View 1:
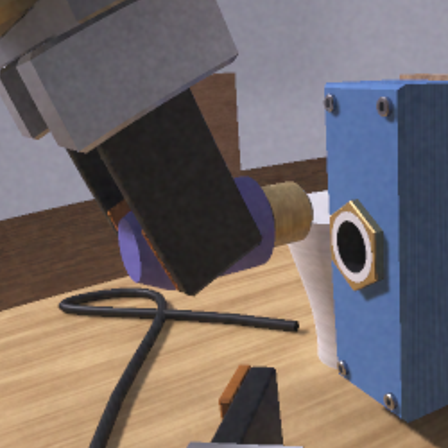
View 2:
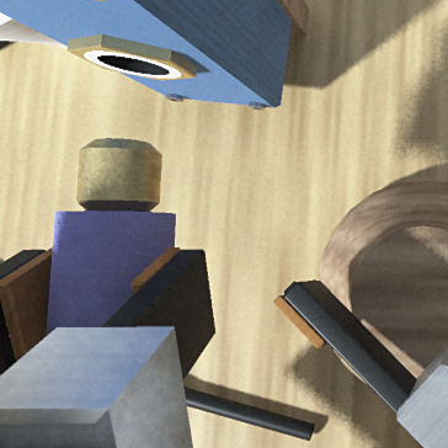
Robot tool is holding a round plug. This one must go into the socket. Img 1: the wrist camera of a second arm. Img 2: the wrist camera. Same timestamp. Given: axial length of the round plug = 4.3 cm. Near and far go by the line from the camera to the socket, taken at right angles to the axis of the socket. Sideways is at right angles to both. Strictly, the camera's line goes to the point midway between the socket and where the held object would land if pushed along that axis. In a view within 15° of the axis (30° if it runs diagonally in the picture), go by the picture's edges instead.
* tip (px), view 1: [301, 209]
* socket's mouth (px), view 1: [351, 247]
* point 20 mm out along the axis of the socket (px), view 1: [286, 262]
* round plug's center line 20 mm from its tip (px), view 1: [227, 226]
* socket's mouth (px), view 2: [134, 65]
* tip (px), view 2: [122, 142]
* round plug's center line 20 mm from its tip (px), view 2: [116, 244]
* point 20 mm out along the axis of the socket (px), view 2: [120, 151]
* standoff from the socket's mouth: 20 mm
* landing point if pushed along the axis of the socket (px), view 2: [138, 47]
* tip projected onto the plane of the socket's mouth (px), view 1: [368, 197]

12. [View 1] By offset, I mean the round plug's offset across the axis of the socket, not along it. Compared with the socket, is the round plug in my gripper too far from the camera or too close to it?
It's too close to the camera.

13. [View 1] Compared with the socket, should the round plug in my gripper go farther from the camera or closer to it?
It should go farther from the camera.

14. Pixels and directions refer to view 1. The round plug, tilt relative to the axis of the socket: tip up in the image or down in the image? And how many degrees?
up, 2 deg

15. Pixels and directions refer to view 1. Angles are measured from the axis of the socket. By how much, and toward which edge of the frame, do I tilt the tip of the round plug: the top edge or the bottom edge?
2° toward the bottom edge

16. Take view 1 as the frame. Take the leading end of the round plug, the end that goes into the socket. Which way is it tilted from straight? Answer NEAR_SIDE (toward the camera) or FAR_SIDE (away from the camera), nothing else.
FAR_SIDE

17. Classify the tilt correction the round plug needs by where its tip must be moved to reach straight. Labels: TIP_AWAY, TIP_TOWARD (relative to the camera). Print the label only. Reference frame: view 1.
TIP_TOWARD
